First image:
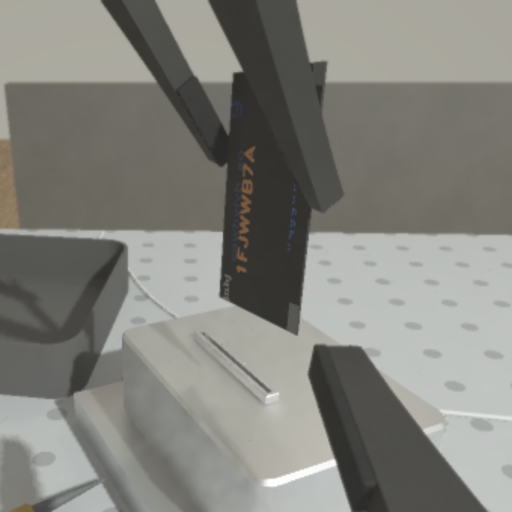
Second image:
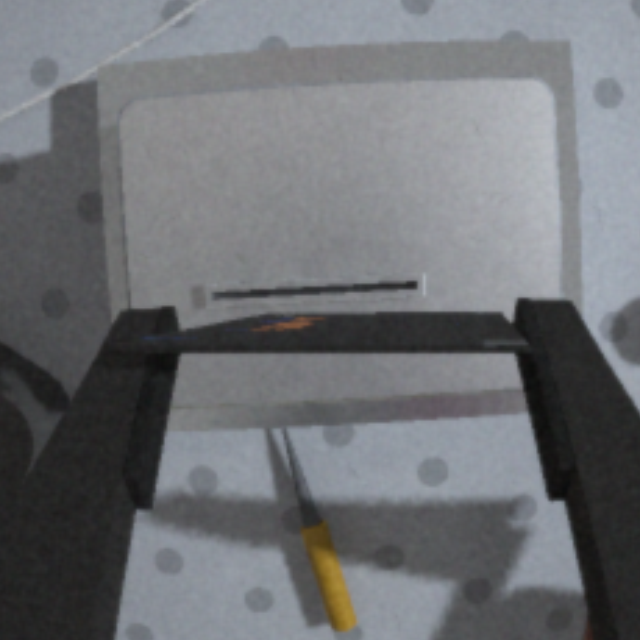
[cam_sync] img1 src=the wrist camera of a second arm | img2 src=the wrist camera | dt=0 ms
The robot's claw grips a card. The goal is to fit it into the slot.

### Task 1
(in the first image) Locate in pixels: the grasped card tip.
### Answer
(254, 314)

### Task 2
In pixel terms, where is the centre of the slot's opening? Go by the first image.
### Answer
(233, 359)

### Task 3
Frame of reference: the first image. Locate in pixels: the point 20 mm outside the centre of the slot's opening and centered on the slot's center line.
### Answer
(236, 317)

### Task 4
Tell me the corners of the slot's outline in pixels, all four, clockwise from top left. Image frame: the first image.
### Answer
(200, 332), (204, 331), (272, 391), (267, 392)

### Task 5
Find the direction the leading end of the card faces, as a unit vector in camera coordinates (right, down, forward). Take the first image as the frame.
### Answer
[-0.02, 0.94, 0.34]

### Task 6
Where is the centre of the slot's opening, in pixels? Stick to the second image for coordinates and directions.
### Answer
(313, 290)

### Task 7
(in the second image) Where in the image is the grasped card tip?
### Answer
(382, 314)

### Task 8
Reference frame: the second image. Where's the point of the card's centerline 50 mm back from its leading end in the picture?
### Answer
(349, 329)

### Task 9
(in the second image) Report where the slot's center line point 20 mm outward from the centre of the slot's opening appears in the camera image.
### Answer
(309, 299)

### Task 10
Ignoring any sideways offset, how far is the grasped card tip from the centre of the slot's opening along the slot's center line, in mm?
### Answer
29.9 mm

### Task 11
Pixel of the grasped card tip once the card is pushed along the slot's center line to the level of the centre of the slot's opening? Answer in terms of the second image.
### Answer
(377, 298)

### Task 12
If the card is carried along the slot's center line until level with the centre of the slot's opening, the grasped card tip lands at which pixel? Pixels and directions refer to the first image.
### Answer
(248, 380)

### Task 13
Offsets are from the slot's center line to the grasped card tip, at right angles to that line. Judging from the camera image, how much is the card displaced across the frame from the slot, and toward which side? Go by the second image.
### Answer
17.1 mm toward the right

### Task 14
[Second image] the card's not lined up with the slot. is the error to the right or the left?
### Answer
to the right

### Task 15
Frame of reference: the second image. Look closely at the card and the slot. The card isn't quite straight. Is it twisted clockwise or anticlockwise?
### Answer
clockwise

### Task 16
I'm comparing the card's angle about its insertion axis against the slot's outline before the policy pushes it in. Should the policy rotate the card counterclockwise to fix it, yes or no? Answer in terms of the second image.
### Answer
Yes.

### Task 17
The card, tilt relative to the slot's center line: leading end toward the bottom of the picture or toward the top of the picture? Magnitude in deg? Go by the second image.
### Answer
Down, 5°

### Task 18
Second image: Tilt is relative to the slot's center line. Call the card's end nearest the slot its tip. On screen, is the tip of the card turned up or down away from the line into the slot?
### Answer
down

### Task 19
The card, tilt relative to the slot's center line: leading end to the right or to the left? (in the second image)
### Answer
Right

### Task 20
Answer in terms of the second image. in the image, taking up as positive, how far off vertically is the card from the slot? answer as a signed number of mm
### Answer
-2.2 mm

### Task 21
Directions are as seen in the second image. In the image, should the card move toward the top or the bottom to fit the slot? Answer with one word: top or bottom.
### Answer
top

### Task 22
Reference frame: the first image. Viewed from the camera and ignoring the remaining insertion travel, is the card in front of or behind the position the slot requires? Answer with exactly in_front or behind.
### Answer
in_front

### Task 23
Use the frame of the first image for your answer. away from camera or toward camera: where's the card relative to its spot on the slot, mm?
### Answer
toward camera, 15.8 mm

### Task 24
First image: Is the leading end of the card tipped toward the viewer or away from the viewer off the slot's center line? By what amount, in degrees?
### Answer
Toward, 10°

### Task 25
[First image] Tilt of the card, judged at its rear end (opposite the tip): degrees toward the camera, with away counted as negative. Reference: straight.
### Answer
-10°
